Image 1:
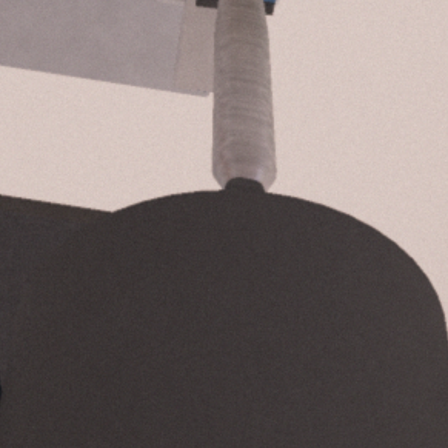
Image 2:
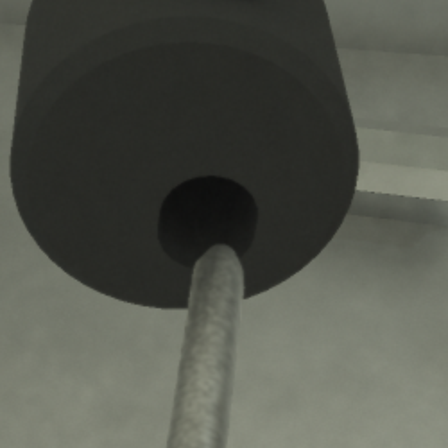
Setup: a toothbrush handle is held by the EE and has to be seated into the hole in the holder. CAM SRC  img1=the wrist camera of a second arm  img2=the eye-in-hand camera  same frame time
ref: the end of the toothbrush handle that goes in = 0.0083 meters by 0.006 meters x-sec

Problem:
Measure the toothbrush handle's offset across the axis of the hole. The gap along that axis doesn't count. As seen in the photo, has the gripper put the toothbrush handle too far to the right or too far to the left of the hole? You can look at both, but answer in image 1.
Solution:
It has put it too far to the right.
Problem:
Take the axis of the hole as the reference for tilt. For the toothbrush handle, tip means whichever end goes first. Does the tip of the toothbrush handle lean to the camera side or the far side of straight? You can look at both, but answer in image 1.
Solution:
It leans to the camera side, by 7°.
